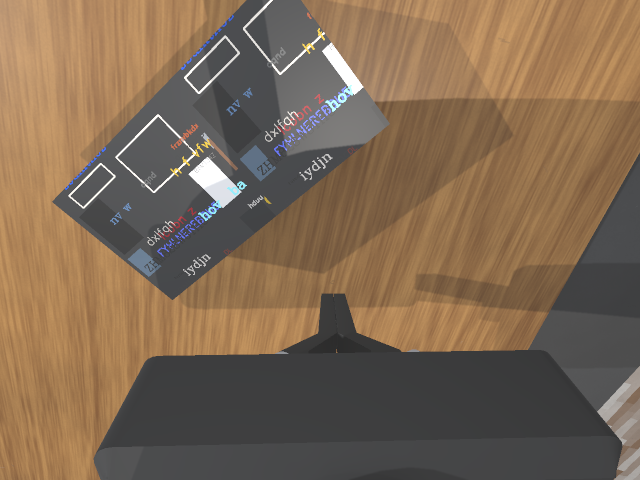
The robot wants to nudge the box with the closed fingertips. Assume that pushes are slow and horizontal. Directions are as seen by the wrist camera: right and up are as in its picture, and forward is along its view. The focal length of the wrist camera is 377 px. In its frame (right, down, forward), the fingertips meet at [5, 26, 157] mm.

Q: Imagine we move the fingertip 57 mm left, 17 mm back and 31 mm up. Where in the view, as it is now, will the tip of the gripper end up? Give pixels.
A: [180, 227]

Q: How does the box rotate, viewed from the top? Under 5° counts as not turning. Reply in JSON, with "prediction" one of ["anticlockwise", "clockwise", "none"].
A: {"prediction": "clockwise"}
